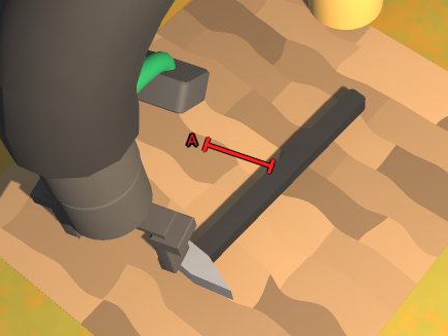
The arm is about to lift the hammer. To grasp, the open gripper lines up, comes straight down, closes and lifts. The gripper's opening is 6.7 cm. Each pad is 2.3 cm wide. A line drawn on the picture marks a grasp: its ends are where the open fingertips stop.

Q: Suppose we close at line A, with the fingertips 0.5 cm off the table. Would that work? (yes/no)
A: no
